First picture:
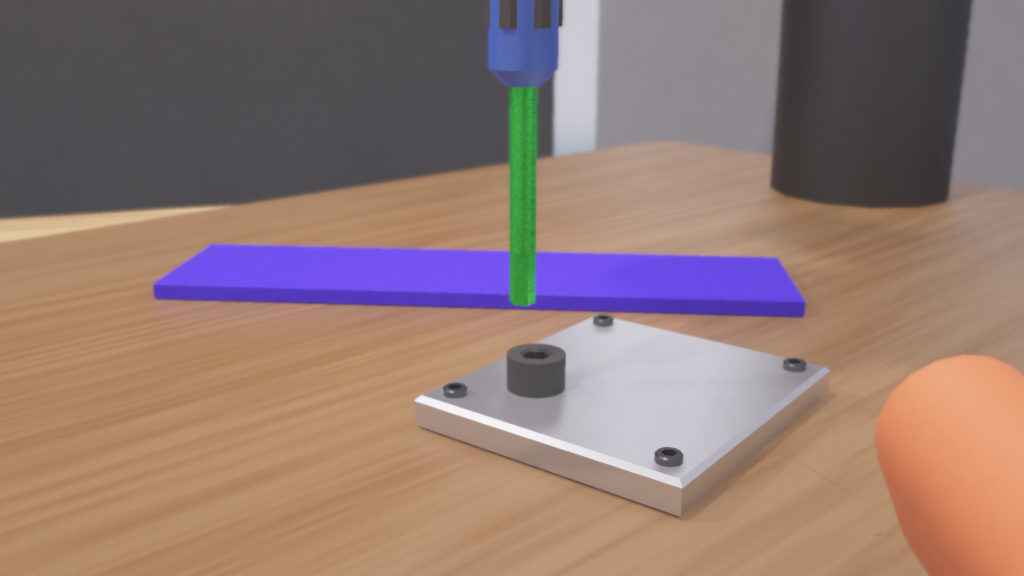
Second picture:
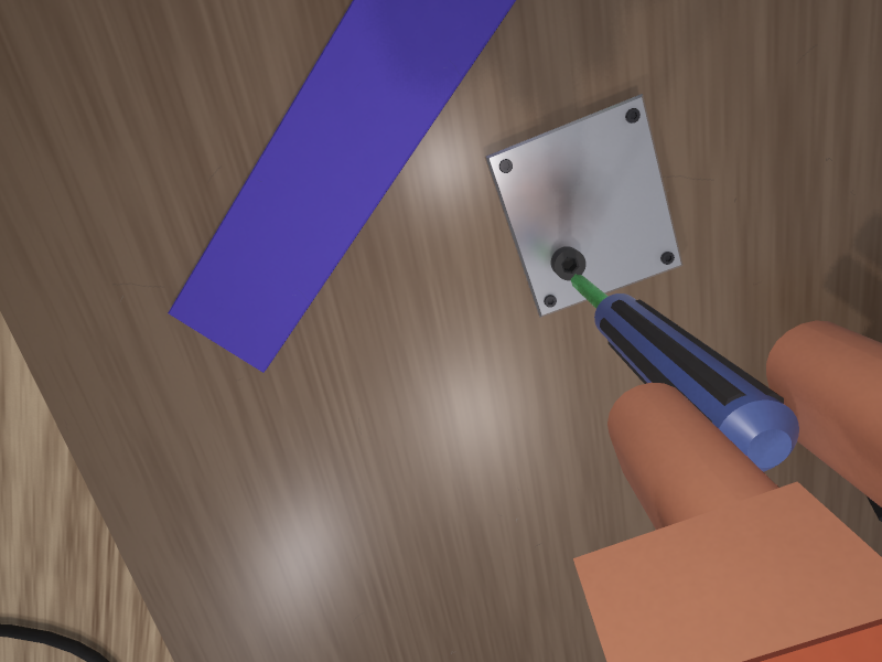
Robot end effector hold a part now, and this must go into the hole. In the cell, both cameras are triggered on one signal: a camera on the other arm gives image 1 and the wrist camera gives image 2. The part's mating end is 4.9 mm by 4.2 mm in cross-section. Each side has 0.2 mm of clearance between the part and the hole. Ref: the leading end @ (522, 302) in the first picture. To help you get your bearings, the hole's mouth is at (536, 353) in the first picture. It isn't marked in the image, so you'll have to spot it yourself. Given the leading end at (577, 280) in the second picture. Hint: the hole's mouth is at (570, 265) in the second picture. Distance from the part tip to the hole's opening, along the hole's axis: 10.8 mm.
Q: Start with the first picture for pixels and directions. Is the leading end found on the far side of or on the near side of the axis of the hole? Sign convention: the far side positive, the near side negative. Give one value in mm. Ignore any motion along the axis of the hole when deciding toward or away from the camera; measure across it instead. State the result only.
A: -1.9
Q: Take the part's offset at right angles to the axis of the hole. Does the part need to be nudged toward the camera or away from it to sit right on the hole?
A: Away from it
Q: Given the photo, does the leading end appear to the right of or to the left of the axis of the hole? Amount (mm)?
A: Left, 2.7 mm
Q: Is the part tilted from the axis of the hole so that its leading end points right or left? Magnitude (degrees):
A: 0°
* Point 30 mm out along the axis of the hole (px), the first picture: (537, 199)
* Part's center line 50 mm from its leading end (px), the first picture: (523, 26)
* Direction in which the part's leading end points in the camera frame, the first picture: [0.00, 0.96, 0.29]
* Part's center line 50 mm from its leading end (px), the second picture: (626, 323)
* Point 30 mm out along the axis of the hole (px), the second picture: (593, 283)
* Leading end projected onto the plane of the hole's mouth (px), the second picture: (569, 274)
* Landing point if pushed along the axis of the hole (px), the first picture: (522, 356)
